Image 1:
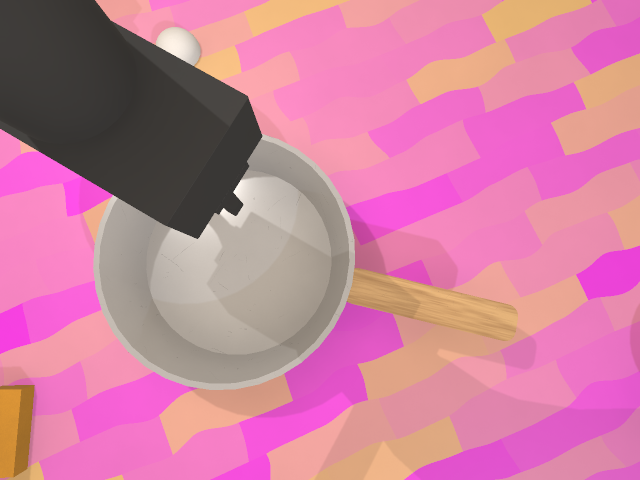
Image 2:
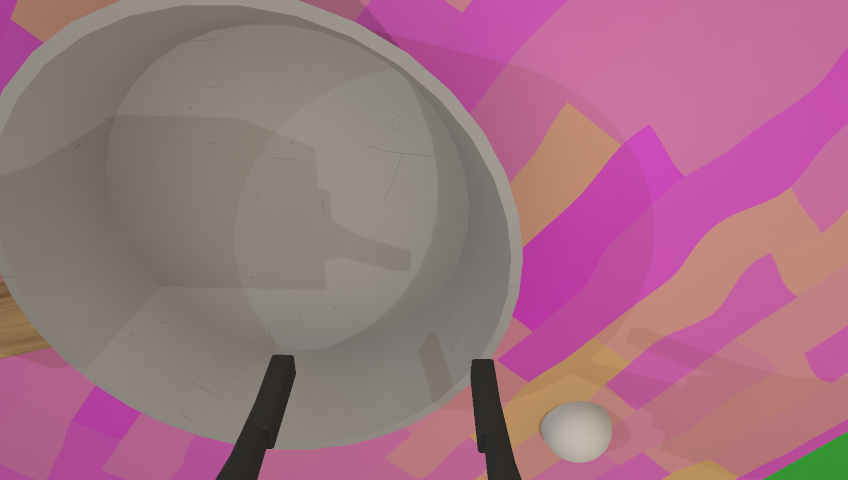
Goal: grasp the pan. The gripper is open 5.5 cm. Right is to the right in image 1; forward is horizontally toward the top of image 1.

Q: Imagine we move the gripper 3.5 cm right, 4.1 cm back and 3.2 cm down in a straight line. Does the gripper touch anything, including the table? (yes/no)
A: no
